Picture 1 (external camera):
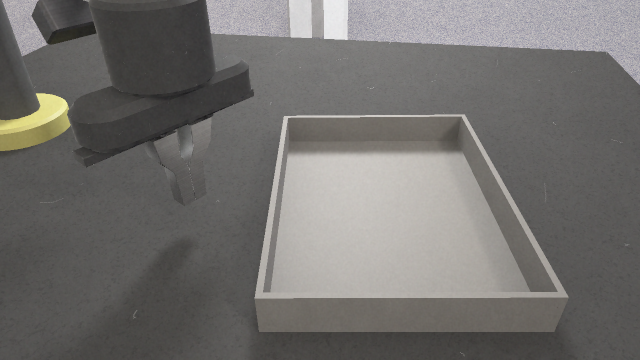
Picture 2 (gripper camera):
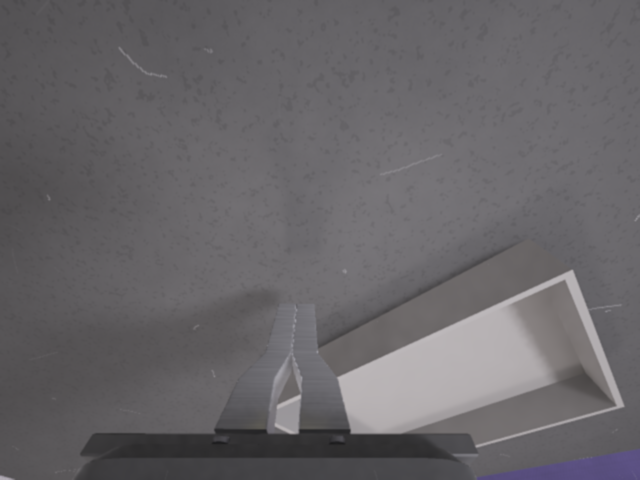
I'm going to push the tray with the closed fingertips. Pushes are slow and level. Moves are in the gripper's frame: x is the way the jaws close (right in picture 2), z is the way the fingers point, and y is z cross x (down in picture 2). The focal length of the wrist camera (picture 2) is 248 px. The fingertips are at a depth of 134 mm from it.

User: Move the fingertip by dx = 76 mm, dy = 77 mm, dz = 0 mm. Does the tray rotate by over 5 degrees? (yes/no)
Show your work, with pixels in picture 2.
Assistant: The push goes from [296, 312] to [408, 389].
In picture 2, it goes mostly right.
The center of mass is at [426, 382]. Projected to the push's height, it's at [434, 405].
The push's line passes through the center of mass.
Pushing right, through the center of mass, slides it with almost no turn.
Answer: no

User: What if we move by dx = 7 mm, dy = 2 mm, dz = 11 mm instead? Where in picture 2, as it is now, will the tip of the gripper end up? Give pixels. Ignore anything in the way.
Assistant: [309, 299]

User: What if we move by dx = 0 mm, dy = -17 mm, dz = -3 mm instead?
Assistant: [295, 293]
